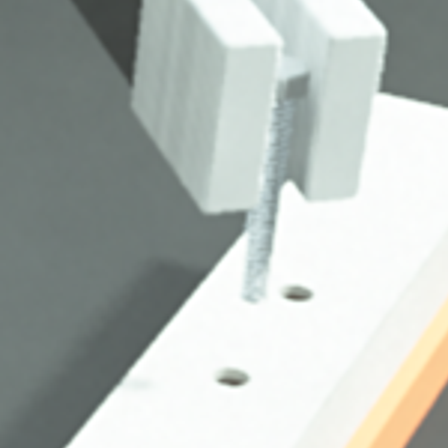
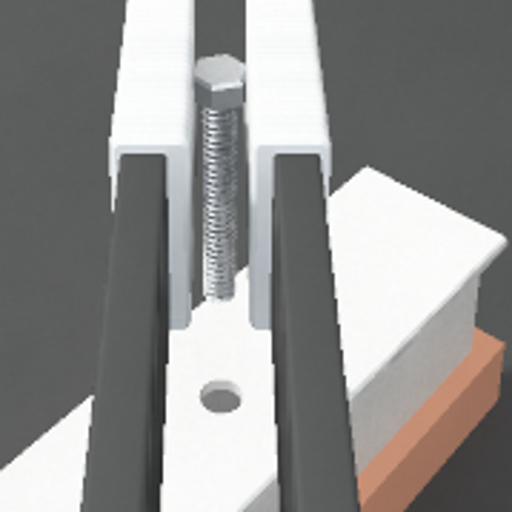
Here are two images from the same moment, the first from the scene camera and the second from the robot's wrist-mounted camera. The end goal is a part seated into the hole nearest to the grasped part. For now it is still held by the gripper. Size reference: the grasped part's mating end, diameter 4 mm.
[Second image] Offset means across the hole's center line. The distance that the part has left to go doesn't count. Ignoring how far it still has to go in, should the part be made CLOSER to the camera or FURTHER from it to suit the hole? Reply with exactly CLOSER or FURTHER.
CLOSER
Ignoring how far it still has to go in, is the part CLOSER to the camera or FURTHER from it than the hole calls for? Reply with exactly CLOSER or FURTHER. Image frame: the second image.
FURTHER
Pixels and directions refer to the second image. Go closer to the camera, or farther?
Closer.
